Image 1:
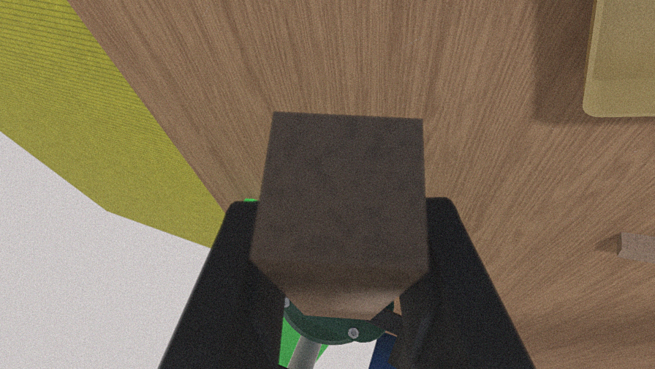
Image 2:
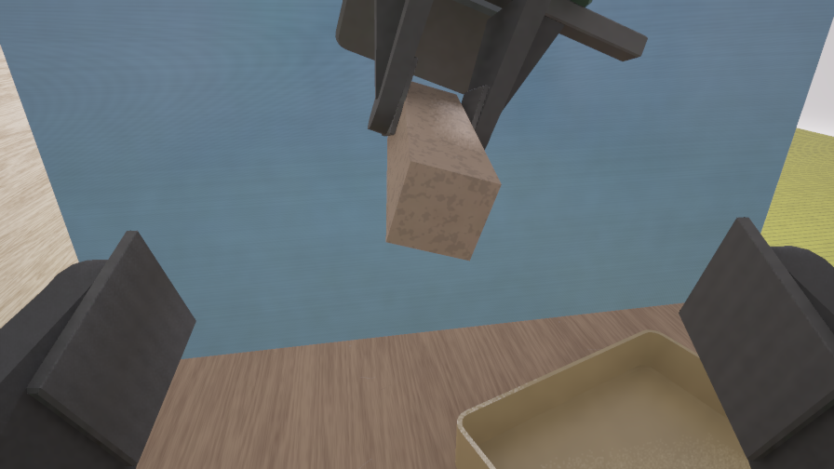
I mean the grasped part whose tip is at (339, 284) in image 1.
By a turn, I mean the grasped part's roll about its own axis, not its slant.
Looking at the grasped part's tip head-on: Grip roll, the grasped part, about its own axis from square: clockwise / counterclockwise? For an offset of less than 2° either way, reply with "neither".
counterclockwise
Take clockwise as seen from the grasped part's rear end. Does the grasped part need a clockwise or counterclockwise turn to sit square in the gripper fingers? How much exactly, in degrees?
5° counterclockwise
